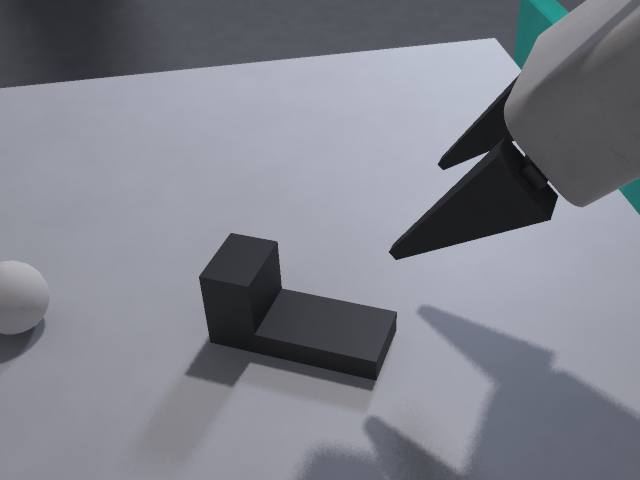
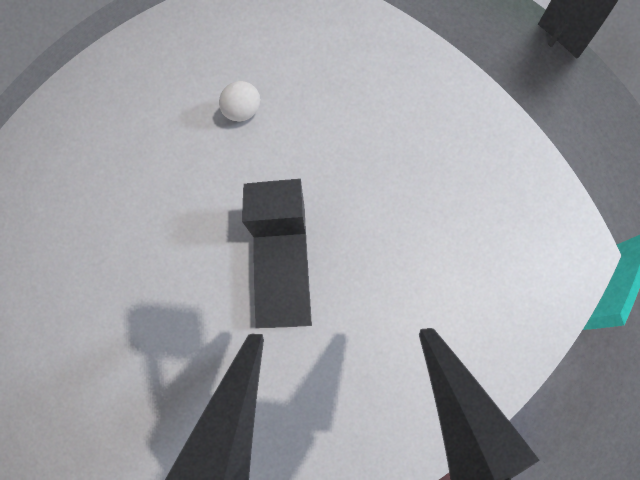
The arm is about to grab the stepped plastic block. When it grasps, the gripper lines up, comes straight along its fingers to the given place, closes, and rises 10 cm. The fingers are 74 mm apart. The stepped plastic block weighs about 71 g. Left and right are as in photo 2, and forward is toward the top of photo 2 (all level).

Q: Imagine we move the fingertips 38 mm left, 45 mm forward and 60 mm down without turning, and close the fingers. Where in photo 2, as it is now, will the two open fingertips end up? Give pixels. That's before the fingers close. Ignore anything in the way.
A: (231, 267) and (334, 266)

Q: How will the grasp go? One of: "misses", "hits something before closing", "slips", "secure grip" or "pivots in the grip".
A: secure grip

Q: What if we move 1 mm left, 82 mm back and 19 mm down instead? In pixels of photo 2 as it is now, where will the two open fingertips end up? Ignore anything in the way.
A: (271, 470) and (402, 465)
